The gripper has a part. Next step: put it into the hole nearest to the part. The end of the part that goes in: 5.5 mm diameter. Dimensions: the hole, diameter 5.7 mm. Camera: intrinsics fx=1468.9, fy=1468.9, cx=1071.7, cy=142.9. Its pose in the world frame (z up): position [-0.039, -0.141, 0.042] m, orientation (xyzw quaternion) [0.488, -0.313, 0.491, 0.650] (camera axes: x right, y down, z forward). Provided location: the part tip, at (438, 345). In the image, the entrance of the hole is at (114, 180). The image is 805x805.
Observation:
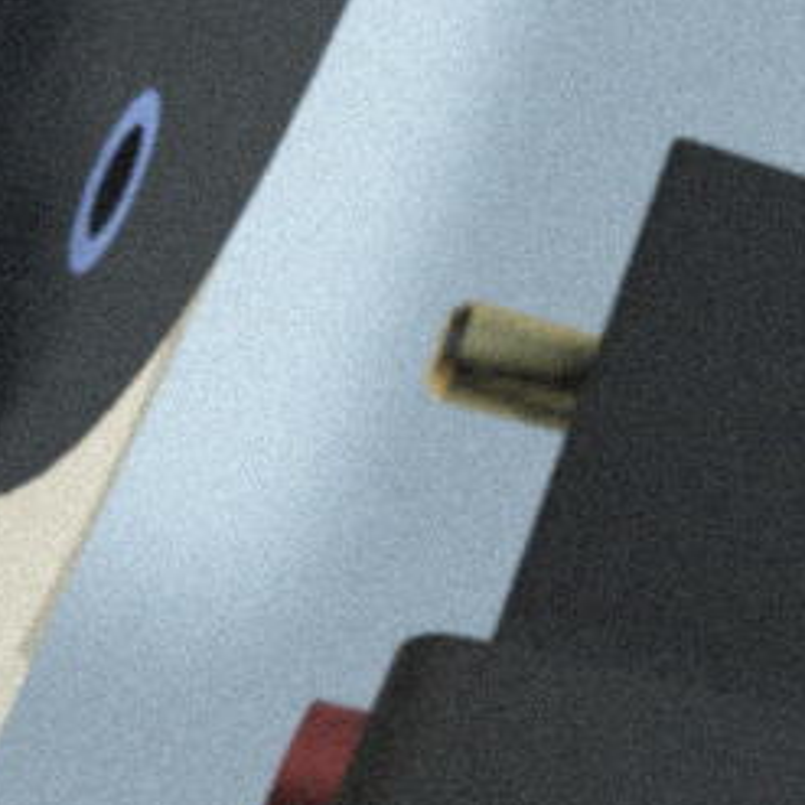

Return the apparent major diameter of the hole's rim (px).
129 px

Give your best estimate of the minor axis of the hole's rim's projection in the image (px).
30 px

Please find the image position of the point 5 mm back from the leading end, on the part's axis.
(535, 371)

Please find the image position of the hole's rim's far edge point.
(128, 185)

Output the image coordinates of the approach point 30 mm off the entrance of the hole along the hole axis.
(746, 362)

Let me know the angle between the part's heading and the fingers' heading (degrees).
98°

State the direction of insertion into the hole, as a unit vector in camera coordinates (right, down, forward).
[-0.89, -0.33, -0.33]

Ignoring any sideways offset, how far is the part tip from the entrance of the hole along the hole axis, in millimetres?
15.4 mm

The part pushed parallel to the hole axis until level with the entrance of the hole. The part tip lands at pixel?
(107, 255)

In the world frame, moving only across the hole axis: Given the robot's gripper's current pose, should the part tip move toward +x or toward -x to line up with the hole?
+x

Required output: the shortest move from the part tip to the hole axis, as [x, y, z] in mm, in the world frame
[4.1, 4.1, 0.0]

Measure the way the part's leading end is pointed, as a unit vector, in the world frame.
[0.01, 0.10, -0.99]

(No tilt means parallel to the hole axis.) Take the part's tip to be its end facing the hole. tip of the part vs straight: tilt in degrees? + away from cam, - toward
-6°

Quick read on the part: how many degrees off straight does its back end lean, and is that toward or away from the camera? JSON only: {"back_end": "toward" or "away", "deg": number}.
{"back_end": "away", "deg": 6}

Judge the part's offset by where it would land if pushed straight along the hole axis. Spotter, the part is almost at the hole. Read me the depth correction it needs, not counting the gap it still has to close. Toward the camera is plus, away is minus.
+4.7 mm

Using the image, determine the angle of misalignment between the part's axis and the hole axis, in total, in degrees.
6°
